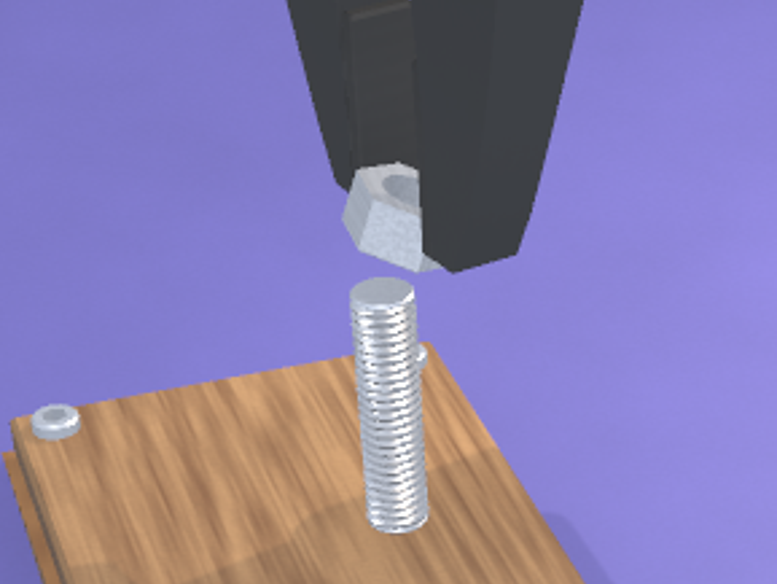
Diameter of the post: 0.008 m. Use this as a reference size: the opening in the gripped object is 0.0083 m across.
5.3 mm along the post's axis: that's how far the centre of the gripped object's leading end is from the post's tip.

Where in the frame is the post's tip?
[382, 291]
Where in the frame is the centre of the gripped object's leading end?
[399, 243]
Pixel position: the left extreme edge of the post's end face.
[349, 293]
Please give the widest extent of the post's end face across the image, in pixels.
64 px
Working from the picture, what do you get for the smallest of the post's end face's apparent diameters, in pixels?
30 px
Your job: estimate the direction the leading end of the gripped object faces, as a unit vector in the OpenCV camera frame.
[-0.31, 0.79, 0.53]
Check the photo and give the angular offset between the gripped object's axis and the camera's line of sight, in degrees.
66.3°
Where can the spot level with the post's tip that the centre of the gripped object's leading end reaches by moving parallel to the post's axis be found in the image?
[402, 284]
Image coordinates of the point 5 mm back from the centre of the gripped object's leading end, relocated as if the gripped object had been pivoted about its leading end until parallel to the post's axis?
[397, 204]
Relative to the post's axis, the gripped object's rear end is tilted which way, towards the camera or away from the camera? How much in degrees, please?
Away, 1.0°
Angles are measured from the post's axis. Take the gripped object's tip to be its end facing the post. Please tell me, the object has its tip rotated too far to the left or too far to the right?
Too far to the left.
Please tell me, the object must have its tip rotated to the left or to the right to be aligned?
To the right.
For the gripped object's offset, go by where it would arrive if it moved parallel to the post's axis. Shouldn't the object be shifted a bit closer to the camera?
Yes
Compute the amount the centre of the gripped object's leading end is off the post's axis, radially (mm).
3 mm
